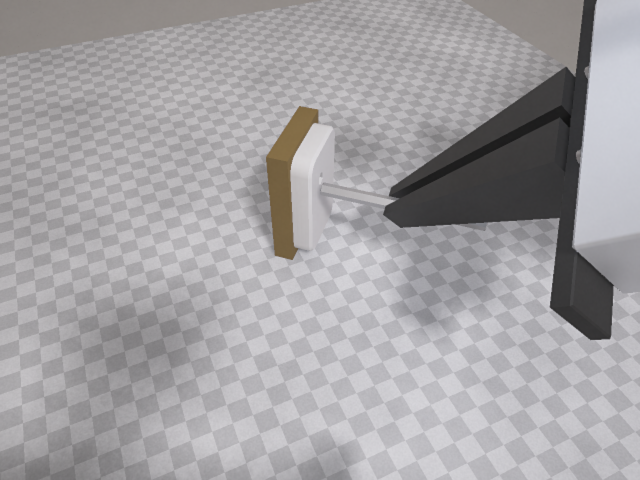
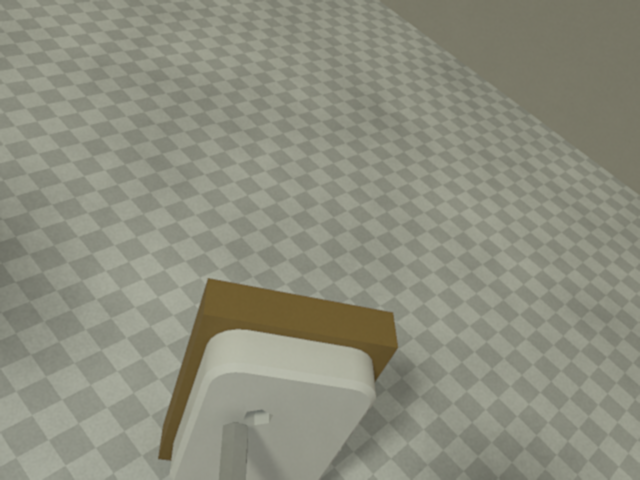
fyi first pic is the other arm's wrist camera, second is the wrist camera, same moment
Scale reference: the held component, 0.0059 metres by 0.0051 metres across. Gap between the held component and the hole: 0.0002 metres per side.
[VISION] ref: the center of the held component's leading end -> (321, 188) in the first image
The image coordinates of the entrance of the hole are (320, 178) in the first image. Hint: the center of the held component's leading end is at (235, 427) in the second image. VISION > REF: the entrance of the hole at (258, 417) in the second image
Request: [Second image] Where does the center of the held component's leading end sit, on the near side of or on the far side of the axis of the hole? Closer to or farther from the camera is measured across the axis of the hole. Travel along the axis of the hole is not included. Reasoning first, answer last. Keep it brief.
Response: The second image: tip at (235, 427), hole at (258, 417)
The first image: tip at (321, 188), hole at (320, 178)
Let g be the gap along the axis, d the offset away from the second image's camera, and s the offset to the right in the second image
s ≈ -4.5 mm
In the second image it looks 2.2 mm out along the axis: 0.86 g + 0.5 d + 0.01 s = 2.2
In the first image it looks 4.3 mm across the axis (down is positive): 0.6 d - 0.8 s = 4.3
Solving: g = 1.9 mm, d = 1.2 mm
So: far side
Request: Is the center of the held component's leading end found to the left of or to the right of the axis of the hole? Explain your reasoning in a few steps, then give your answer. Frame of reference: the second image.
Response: Tip at (235, 427), hole at (258, 417)
Gap along the axis ≈ 1.9 mm
Pushed straight in, it lands at (236, 419)
Its miss has a component of 21.7 px left
Scale that way ≈ 4.78 px/mm
Offset = 21.7 / 4.78 = 4.5 mm
So: left
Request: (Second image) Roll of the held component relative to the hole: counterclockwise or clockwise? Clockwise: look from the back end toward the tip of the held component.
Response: counterclockwise
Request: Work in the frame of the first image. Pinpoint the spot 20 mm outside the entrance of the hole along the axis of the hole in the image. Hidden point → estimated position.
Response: (363, 187)
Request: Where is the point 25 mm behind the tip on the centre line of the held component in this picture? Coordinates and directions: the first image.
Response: (375, 200)
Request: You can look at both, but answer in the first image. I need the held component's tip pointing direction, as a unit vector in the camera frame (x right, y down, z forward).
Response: [-0.95, -0.23, 0.21]
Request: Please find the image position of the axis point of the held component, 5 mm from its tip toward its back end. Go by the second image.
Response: (234, 450)
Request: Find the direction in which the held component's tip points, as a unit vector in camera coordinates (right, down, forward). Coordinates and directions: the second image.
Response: [-0.03, -0.71, 0.71]
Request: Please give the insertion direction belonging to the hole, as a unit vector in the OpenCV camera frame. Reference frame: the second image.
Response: [-0.03, -0.71, 0.71]
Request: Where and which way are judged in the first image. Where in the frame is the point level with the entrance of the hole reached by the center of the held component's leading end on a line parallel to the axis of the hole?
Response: (317, 187)
